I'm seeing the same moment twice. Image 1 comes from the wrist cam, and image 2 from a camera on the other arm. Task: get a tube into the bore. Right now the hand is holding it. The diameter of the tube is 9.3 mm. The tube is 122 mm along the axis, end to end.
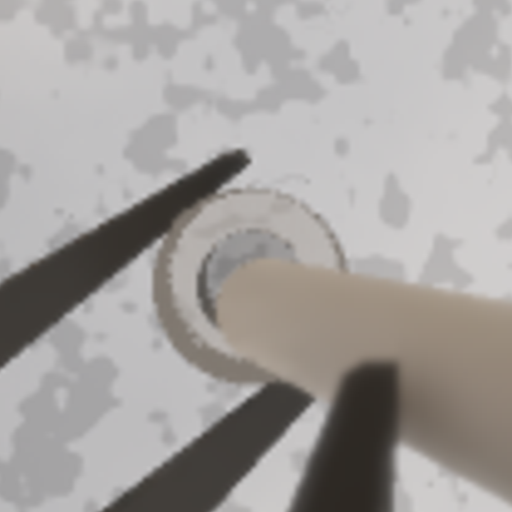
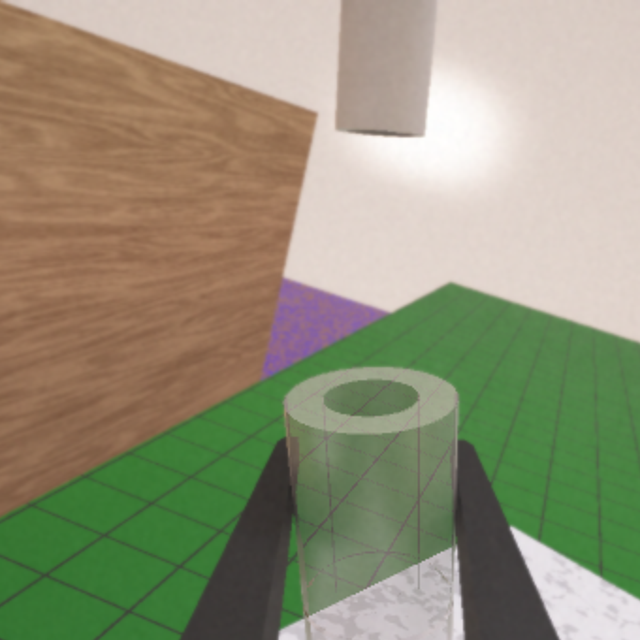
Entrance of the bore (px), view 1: (251, 286)
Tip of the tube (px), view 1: (267, 310)
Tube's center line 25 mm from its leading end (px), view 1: (316, 327)
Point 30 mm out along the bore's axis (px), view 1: (247, 299)
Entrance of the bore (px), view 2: (370, 396)
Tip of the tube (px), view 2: (380, 133)
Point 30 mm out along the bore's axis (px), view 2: (360, 117)
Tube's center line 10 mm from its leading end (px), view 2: (388, 20)
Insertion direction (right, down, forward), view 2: [0.03, 0.89, 0.45]
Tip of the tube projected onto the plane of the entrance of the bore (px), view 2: (387, 394)
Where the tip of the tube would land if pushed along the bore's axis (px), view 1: (269, 296)
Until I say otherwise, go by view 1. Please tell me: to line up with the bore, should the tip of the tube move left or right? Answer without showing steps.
Left
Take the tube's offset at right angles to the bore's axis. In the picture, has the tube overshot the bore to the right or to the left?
It has overshot to the right.
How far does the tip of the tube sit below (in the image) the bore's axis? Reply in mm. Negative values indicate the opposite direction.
1
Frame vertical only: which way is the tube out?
Toward the bottom
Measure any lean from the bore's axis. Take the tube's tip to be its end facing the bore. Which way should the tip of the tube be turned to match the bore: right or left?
Right
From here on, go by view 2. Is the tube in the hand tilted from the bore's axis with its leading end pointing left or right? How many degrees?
6 degrees left
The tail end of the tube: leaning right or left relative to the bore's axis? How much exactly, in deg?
6 degrees right
